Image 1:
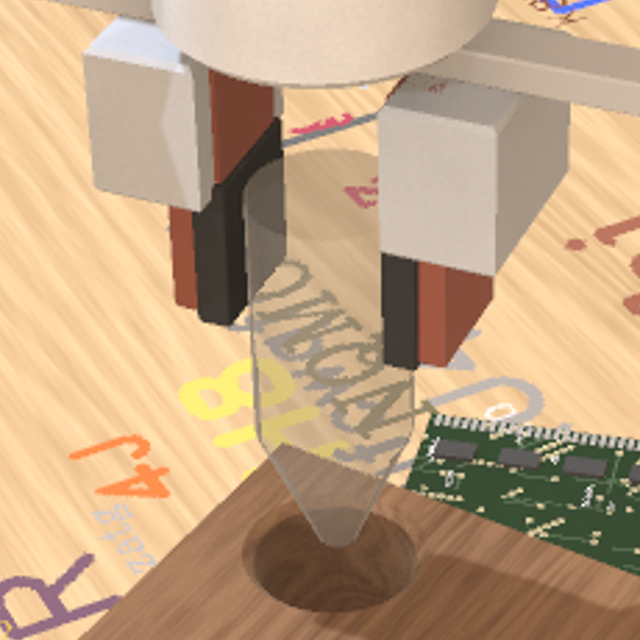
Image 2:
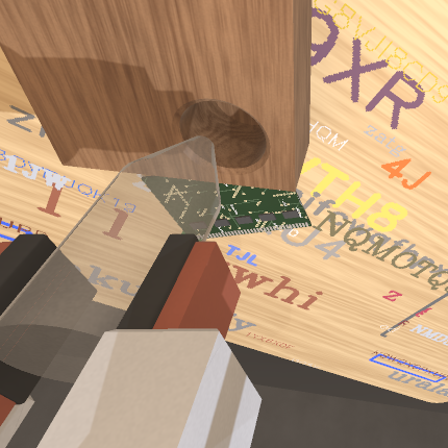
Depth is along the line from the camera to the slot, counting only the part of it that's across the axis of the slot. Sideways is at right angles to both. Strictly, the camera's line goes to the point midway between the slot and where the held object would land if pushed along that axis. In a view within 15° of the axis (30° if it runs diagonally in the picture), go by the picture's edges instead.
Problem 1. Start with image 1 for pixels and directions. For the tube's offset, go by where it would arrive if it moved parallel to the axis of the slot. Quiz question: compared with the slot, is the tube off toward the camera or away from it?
Toward it
